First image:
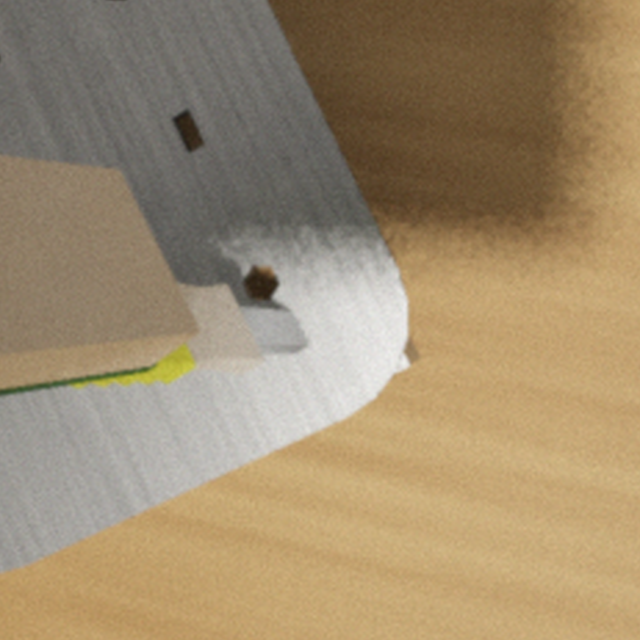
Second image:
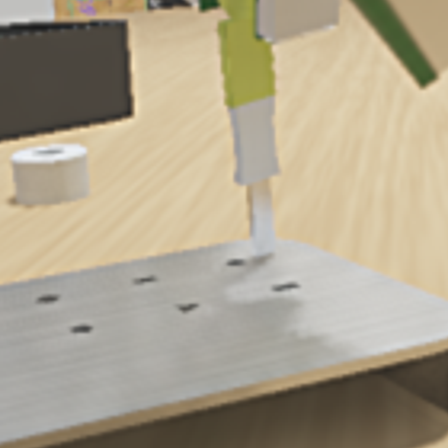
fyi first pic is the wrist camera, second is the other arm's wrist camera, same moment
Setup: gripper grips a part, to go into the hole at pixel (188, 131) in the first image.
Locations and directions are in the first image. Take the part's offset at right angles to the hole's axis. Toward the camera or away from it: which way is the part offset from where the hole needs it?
Toward
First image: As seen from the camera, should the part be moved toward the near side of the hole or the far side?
far
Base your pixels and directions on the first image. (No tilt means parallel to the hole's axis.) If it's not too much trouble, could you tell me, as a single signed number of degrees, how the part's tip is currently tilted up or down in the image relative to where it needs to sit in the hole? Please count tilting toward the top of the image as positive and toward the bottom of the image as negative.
-2°
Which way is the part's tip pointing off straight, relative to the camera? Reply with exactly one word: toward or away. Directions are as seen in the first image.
toward
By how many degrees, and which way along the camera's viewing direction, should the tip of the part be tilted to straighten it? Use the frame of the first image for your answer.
10° away from the camera
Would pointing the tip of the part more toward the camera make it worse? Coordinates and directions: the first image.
Yes
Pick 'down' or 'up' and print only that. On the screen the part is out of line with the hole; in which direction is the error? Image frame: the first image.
down
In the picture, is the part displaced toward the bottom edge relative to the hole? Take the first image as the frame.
Yes
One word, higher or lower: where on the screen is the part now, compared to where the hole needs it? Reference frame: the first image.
lower
